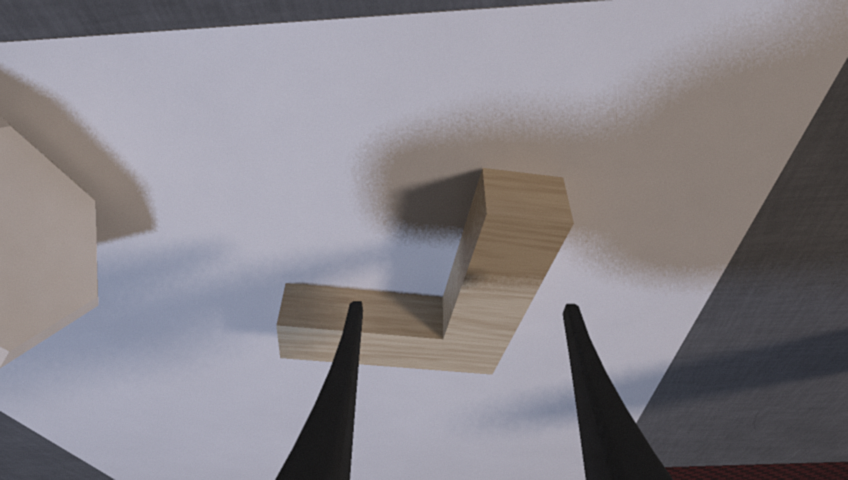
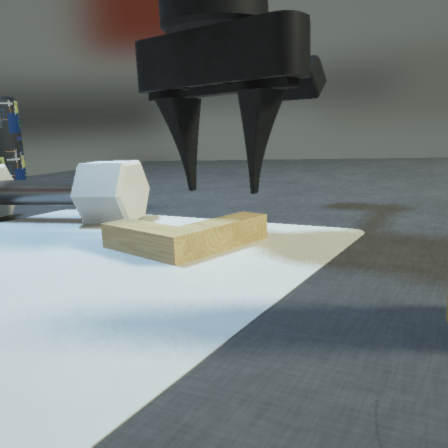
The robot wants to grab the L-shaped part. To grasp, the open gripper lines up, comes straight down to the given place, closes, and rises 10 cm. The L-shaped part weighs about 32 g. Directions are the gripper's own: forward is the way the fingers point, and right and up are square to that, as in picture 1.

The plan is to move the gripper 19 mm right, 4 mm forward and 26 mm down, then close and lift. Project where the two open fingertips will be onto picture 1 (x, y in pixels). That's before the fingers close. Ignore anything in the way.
[434, 345] and [607, 347]

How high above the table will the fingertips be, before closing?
30 mm

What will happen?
The fingers miss it, and close on air.
